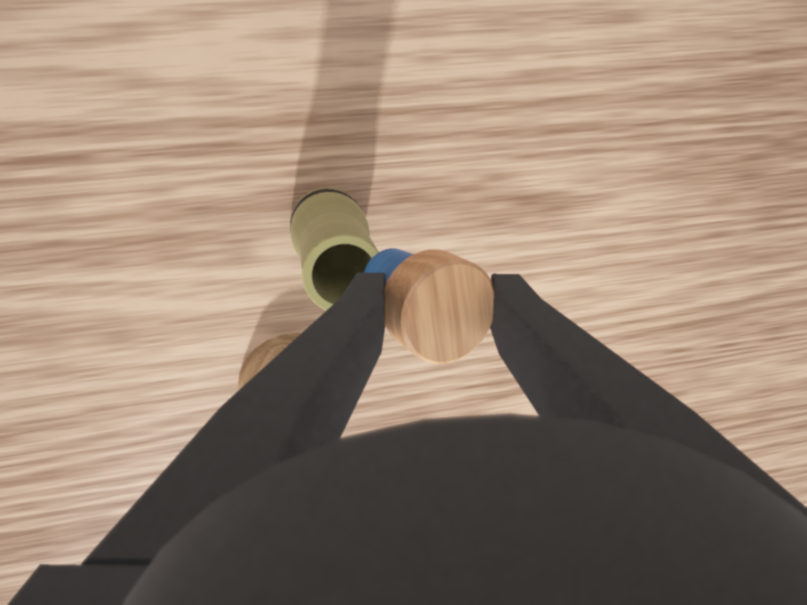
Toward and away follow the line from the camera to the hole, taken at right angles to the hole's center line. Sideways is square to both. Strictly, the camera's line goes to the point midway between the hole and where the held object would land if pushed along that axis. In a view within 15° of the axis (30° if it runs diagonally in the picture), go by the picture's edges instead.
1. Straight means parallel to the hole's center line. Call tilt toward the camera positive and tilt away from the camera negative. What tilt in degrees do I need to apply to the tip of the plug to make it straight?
-6°
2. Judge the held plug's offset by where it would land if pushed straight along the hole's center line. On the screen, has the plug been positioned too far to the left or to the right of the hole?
It has been positioned too far to the right.
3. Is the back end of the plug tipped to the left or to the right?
right
